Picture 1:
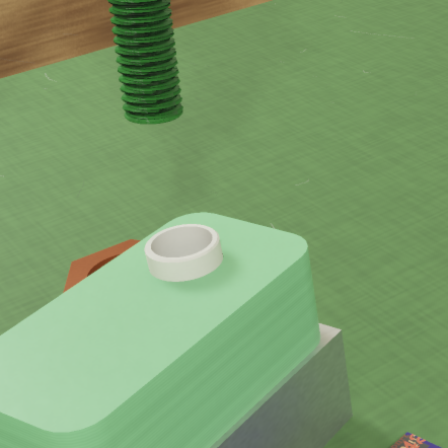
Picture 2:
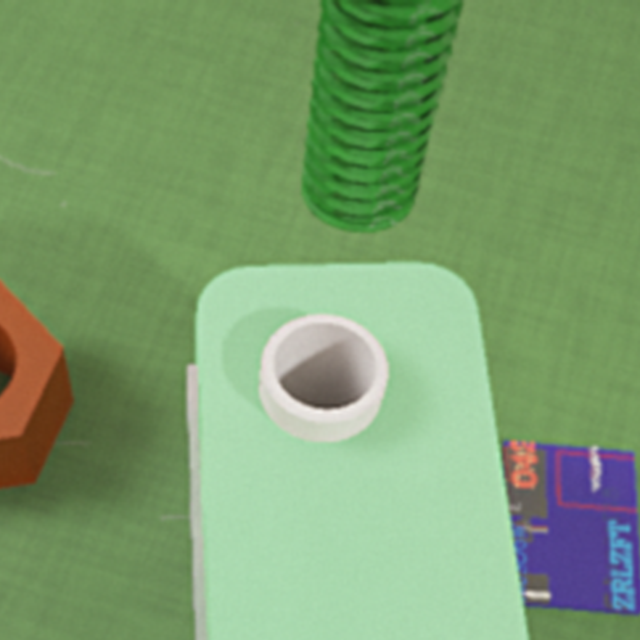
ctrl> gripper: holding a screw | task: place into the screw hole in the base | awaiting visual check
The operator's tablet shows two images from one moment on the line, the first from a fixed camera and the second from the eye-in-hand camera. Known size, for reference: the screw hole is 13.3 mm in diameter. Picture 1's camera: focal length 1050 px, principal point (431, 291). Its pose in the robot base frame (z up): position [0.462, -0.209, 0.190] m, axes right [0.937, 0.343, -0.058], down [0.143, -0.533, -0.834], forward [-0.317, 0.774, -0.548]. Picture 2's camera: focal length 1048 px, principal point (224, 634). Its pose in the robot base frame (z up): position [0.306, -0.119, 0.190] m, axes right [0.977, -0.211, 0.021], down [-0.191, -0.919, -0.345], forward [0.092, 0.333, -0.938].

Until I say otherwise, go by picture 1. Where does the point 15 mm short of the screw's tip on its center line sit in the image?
(144, 41)
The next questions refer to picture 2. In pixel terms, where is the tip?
(357, 193)
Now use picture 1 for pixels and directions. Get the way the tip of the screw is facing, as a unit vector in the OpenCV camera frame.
[0.00, 0.88, 0.48]
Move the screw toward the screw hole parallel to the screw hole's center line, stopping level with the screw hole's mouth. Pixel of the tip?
(181, 241)
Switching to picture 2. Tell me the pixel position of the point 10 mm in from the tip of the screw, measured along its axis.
(373, 105)
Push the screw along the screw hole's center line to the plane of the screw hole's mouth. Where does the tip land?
(325, 365)
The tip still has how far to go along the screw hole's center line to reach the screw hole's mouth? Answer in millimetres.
29.7 mm
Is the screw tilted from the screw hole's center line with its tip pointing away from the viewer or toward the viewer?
Toward
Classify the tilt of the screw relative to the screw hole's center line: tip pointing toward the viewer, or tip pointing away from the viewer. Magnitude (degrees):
5.8° toward
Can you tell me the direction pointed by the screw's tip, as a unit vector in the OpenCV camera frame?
[-0.03, 0.44, 0.90]
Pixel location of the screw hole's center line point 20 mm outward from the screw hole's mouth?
(345, 259)
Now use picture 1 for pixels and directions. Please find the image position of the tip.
(154, 115)
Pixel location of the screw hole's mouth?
(181, 241)
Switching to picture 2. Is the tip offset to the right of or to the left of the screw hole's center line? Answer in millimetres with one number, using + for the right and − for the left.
0.0
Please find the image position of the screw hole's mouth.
(325, 365)
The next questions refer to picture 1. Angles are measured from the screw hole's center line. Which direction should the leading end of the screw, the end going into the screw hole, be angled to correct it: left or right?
right
